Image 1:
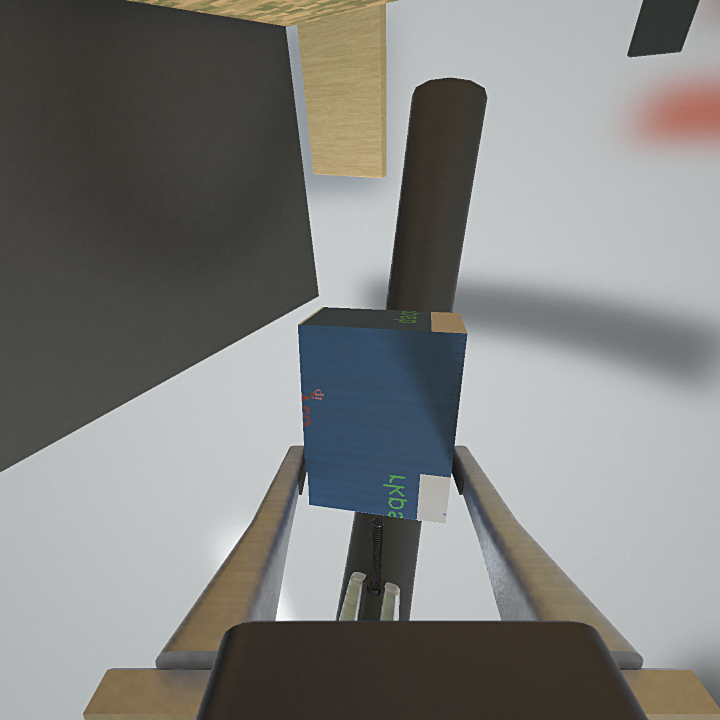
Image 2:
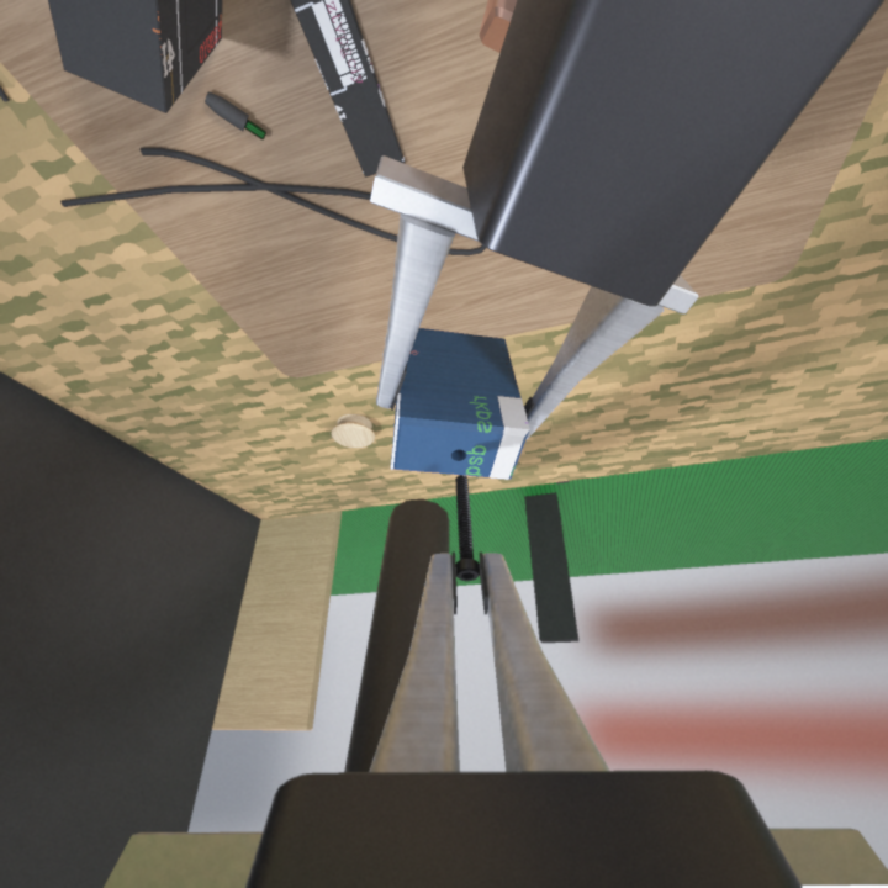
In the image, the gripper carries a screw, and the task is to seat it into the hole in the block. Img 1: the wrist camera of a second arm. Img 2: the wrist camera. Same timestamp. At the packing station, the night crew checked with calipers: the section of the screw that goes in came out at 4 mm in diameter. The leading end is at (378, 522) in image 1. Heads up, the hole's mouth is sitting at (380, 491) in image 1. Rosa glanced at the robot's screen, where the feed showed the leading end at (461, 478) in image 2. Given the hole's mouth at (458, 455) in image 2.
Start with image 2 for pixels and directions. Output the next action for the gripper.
Shift the screw 2 mm further from the camera. Then guide it straight in.
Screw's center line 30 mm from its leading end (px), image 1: (375, 583)
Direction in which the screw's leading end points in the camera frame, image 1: [0.02, -0.93, -0.36]
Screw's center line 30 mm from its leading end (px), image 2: (467, 565)
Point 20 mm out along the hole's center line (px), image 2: (462, 502)
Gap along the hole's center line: 12 mm
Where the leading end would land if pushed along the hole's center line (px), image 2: (459, 451)
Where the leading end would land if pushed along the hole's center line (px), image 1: (378, 494)

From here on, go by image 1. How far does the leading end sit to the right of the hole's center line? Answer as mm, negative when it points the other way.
0
